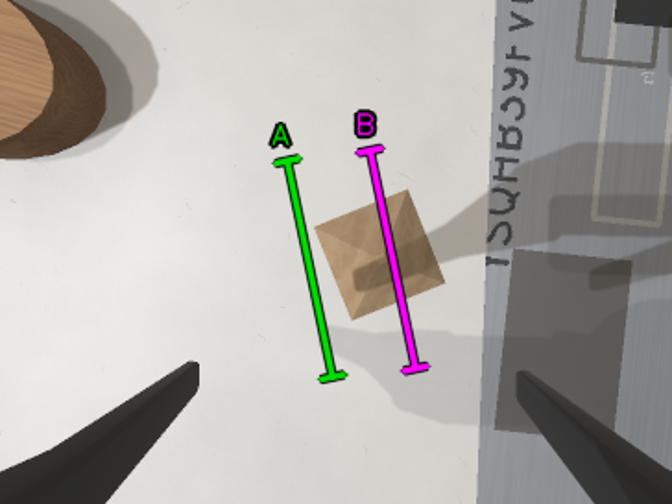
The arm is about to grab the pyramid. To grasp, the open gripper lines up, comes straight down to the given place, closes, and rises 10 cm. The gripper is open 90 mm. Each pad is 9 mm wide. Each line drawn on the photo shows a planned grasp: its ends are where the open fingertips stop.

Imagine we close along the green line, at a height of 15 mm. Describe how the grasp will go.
The fingers miss it, and close on air.
